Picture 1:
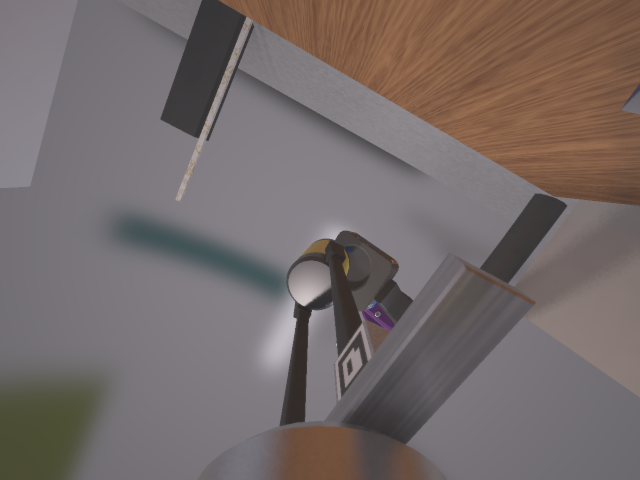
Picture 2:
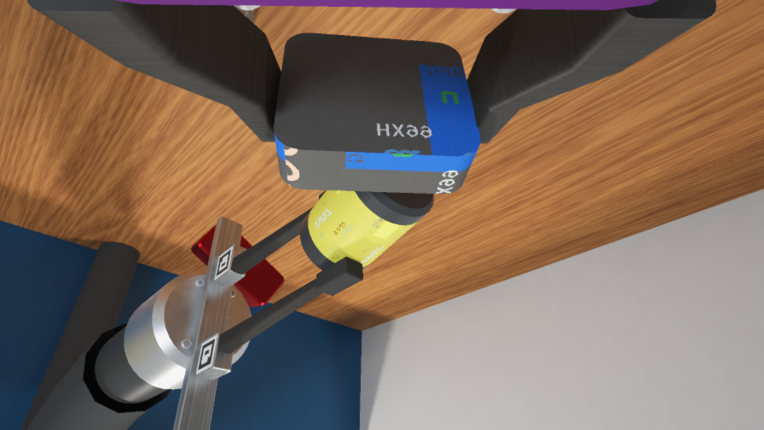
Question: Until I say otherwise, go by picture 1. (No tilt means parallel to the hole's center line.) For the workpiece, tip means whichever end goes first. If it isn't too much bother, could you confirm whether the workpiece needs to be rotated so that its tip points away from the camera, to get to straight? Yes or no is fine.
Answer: No
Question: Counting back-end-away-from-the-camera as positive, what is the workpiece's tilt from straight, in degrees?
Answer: -21 degrees
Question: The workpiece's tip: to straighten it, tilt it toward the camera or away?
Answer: Toward, by 21°.
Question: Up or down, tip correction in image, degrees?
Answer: Down 17°
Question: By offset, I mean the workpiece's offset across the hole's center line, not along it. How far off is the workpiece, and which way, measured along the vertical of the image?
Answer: 5.6 mm toward the top
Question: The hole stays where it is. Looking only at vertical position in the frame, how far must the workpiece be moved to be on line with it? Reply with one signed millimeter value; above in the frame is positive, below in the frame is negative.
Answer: -5.6 mm
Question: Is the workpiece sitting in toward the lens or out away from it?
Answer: out
